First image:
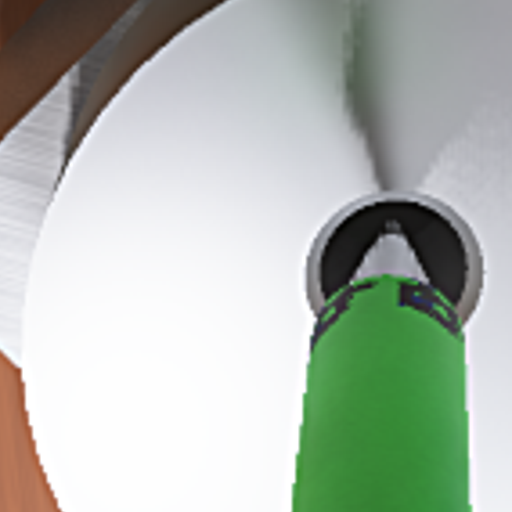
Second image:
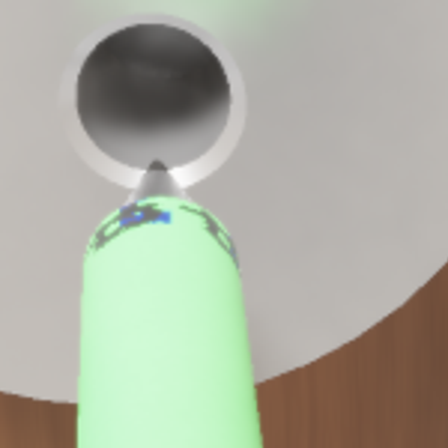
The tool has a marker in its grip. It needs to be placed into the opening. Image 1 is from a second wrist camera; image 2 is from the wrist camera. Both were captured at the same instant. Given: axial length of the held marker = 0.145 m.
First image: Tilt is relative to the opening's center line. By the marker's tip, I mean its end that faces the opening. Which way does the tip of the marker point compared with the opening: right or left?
Right

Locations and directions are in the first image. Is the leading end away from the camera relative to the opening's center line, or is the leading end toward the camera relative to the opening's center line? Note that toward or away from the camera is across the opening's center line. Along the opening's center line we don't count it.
toward

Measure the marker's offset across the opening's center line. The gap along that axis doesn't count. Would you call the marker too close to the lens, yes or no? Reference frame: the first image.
Yes

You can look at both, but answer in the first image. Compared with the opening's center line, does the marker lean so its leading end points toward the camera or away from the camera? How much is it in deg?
toward, 1 deg
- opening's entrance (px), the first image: (393, 277)
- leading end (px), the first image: (392, 227)
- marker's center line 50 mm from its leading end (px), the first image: (383, 446)
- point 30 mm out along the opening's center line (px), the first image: (406, 391)
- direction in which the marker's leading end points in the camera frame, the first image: [0.09, -0.57, 0.81]
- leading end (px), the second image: (156, 166)
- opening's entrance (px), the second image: (152, 103)
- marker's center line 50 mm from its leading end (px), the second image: (165, 355)
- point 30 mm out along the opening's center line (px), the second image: (139, 210)
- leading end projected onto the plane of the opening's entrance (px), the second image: (157, 160)
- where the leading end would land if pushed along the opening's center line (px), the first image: (391, 222)
